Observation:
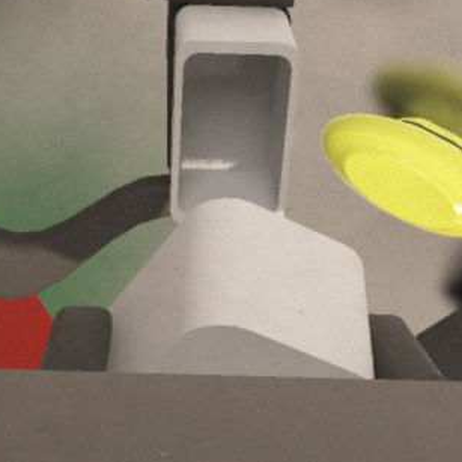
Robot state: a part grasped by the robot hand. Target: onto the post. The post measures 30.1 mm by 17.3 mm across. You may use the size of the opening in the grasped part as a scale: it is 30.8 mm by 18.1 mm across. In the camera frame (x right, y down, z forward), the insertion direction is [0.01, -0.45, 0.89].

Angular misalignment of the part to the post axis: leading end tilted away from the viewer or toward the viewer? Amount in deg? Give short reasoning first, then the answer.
If it were straight, the part would be seen about 37° from end-on
It's seen about 52° from end-on
Its rear end leans 52 - 37 = 15° away from the viewer, so its leading end points toward the viewer
Answer: toward, 15 deg
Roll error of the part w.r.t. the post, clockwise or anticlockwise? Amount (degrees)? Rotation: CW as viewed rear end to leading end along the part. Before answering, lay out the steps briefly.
Across its leading end, its midline runs from (138, 271) to (295, 335)
Matched to the post, that would run from (128, 297) to (310, 311)
So it's rolled about 27° clockwise
Answer: clockwise, 27 deg
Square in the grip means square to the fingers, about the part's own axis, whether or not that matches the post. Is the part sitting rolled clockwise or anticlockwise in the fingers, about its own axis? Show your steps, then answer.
Across its leading end, its midline runs from (138, 271) to (295, 335)
Square in the fingers, that would run from (128, 296) to (310, 311)
So it's rolled about 27° clockwise
Answer: clockwise
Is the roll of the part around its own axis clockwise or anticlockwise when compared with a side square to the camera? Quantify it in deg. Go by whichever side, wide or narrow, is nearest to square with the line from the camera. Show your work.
Across its leading end, its midline runs from (138, 271) to (295, 335)
Square to the camera, that would run from (128, 299) to (310, 309)
So it's rolled about 29° clockwise
Answer: clockwise, 29 deg
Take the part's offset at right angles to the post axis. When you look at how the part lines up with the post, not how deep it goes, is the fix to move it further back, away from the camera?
No
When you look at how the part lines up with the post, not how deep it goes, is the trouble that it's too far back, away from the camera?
Yes
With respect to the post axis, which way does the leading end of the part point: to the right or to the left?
right
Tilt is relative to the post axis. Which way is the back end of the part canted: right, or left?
It's canted left.
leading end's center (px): (218, 304)
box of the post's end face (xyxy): [169, 39, 302, 228]
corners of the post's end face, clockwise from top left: (176, 39), (302, 43), (282, 228), (169, 225)
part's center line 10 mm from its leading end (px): (215, 372)
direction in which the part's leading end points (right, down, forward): [0.08, -0.67, 0.74]
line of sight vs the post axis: 27 deg
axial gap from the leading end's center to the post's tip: 26.8 mm
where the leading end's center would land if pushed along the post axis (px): (210, 196)
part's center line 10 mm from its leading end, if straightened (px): (223, 357)
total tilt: 16 deg
